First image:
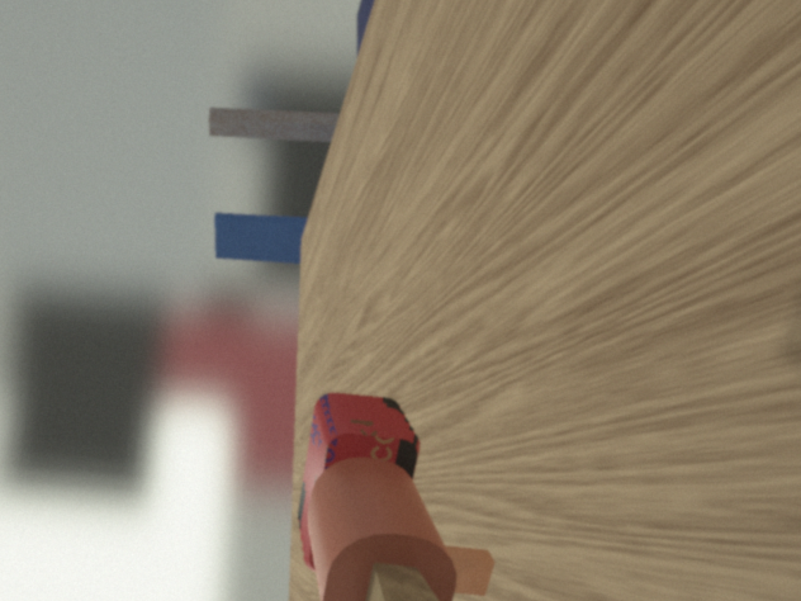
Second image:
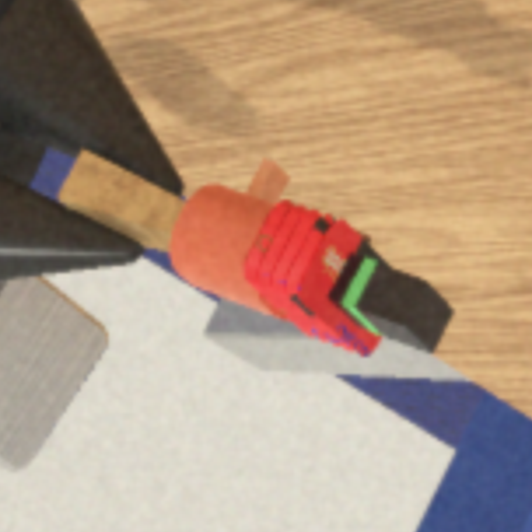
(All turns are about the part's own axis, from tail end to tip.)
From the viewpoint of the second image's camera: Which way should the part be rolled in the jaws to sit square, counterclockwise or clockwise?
clockwise
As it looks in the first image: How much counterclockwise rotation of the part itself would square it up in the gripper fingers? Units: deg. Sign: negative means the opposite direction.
4
